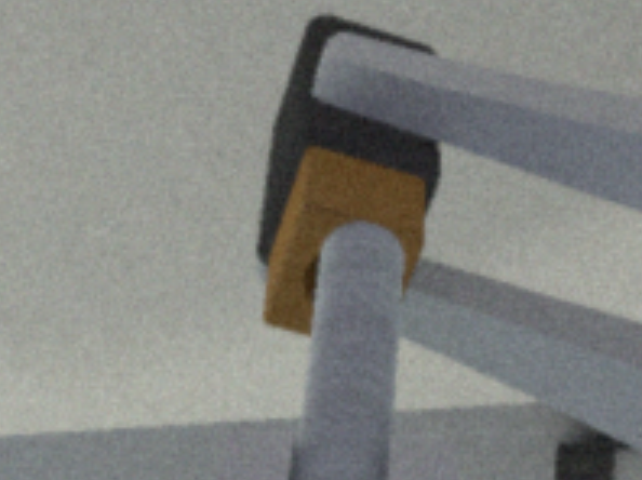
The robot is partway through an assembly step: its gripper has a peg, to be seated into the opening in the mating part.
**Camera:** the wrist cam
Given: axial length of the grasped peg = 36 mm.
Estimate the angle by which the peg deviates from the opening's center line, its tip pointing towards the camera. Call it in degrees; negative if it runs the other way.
2
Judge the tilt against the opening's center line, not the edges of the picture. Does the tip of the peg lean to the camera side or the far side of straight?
It leans to the camera side, by 2°.
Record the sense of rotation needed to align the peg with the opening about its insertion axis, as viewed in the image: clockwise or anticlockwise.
clockwise
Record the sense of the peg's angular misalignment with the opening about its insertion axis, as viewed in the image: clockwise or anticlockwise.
anticlockwise
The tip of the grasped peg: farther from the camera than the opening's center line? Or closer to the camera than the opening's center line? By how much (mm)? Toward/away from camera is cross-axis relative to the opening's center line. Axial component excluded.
Closer, 10.0 mm
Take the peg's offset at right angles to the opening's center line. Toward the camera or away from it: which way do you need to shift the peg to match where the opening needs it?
Away
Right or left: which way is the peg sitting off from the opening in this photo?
right
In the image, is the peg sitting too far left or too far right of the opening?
Right
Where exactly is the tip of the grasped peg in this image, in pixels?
[362, 257]
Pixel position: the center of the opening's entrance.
[342, 283]
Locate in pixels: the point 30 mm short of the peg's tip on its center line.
[341, 477]
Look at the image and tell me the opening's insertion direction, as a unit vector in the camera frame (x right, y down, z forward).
[0.00, -0.64, 0.77]
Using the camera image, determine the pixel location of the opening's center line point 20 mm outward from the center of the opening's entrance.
[334, 406]
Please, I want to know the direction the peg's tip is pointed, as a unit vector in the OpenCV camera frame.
[0.02, -0.66, 0.75]
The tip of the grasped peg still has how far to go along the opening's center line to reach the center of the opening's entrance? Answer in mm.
10.7 mm
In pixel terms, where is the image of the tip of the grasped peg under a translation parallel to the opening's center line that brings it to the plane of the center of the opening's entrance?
[365, 195]
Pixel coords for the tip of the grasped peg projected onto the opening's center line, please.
[338, 346]
